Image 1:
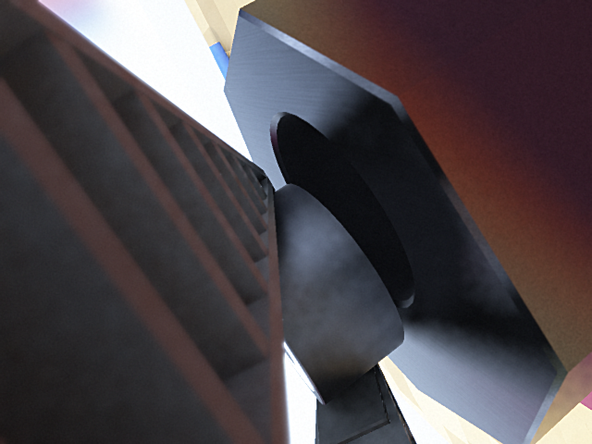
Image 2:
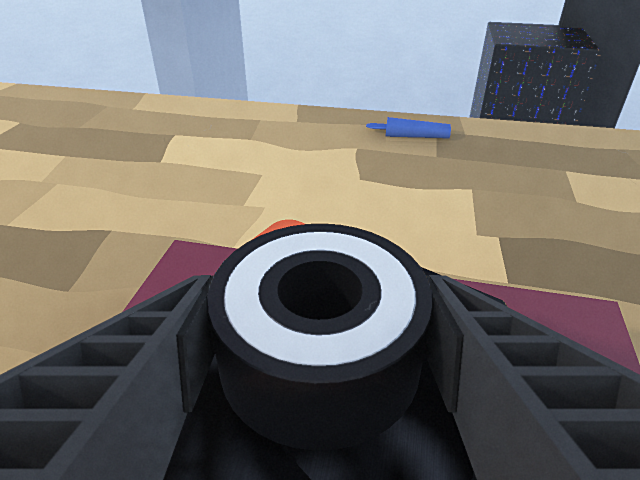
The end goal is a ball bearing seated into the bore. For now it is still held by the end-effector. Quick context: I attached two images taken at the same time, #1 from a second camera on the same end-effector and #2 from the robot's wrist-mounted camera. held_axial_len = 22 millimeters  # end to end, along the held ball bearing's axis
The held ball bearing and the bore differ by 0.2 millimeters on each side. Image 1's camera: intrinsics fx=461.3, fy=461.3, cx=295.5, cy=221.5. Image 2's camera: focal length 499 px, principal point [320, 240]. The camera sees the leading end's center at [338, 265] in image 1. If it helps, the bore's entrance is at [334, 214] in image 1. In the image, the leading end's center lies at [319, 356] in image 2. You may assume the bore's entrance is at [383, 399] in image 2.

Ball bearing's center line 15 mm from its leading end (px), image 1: [288, 301]
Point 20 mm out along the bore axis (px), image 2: [391, 339]
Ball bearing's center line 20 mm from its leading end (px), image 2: [319, 295]
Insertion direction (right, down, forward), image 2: [0.00, 0.79, 0.61]
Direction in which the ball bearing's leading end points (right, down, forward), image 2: [0.00, 0.79, 0.61]
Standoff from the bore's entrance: 3 mm
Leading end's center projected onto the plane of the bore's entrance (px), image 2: [319, 364]
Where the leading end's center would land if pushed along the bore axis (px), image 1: [346, 259]
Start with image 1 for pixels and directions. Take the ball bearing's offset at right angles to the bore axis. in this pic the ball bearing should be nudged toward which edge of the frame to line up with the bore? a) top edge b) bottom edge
a
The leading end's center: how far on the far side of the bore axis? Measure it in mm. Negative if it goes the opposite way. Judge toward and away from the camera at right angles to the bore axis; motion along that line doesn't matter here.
14
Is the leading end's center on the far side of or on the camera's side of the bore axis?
Far side
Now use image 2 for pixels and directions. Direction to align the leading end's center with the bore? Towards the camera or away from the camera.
Towards
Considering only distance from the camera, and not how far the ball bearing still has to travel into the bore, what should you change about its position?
Move it closer to the camera
